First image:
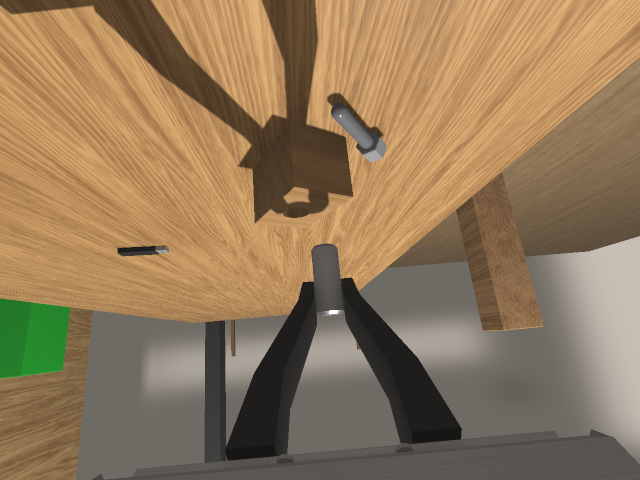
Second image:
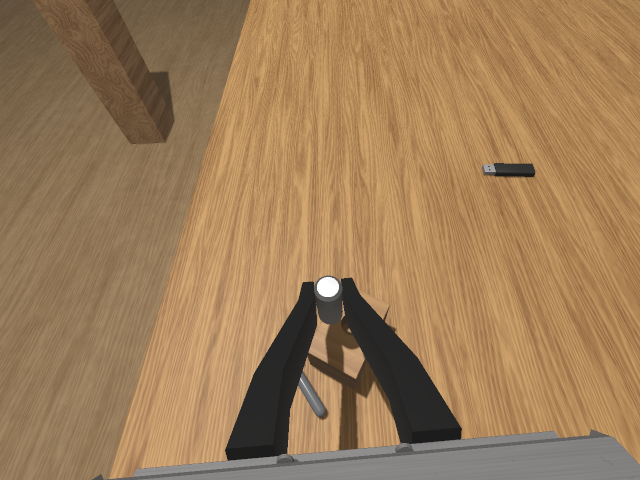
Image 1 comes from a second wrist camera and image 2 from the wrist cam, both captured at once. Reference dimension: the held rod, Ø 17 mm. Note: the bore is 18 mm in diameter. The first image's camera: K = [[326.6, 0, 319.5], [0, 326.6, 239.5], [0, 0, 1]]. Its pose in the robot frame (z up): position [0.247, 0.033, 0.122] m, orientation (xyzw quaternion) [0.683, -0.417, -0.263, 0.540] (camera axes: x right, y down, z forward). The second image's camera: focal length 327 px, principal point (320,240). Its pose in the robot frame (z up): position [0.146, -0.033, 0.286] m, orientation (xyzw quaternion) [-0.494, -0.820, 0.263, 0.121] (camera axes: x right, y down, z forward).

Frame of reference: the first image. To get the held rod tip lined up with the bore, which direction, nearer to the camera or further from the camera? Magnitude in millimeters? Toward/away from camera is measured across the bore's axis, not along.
0 mm
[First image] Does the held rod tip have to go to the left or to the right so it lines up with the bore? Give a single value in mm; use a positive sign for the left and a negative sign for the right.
16
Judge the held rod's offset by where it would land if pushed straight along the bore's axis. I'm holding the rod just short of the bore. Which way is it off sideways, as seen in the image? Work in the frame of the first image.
Right.
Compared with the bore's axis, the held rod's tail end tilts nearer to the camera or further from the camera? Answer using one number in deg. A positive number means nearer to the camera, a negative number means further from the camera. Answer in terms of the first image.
0
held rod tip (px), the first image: (324,246)
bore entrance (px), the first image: (296,213)
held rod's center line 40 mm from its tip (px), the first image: (330,309)
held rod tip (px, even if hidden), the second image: (330,313)
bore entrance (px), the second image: (352,323)
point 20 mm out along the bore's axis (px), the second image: (353,314)
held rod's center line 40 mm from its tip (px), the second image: (328,289)
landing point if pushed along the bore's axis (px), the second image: (331,325)
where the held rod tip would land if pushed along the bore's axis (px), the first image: (320,210)
